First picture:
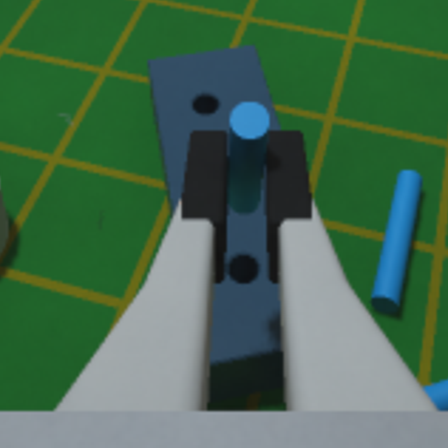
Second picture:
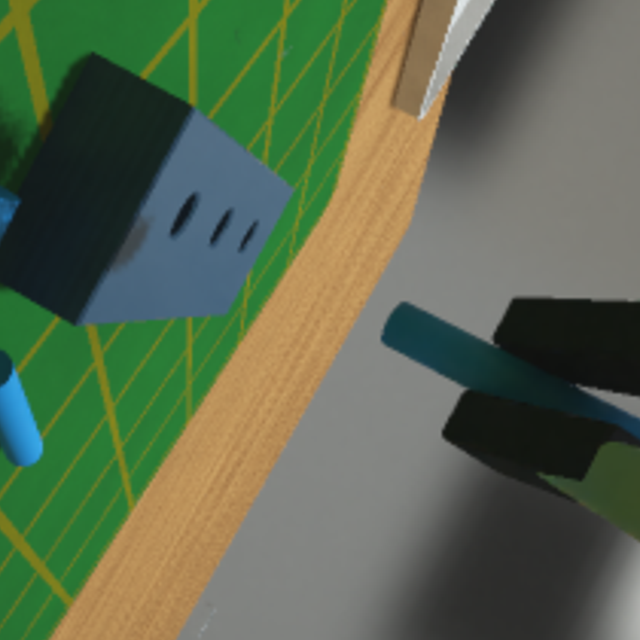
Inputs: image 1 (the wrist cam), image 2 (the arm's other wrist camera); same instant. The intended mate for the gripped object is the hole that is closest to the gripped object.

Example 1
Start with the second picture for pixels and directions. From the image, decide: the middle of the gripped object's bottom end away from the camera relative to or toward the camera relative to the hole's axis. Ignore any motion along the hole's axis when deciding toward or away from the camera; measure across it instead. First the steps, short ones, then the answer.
The second picture: leading end at (394, 323), hole at (184, 216)
The first picture: leading end at (244, 198), hole at (243, 267)
Let g be the gap along the axis, d the offset away from the second picture's camera, and s the offset downward in the second picture
s ≈ -1.1 mm
In the second picture it looks 29.4 mm out along the axis: 0.97 g + 0.26 d = 29.4
In the first picture it looks 12.0 mm out along the axis: 0.55 g + 0.82 d + 0.14 s = 12.0
Solving: g = 32.1 mm, d = -6.7 mm
So: Toward
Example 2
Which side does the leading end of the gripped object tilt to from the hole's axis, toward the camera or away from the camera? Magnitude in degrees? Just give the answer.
Away, 19°
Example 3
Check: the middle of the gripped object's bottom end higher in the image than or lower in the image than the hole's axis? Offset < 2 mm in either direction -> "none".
none
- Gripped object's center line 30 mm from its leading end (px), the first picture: (248, 134)
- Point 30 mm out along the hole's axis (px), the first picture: (244, 175)
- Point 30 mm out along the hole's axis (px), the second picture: (376, 323)
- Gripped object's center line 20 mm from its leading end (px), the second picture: (538, 397)
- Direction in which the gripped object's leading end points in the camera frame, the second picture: [-0.80, -0.41, 0.43]
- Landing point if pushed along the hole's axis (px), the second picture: (177, 202)
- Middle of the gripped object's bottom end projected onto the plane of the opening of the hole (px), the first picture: (243, 298)
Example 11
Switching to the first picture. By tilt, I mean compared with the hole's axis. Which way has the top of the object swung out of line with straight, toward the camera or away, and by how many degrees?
Toward the camera, 19°
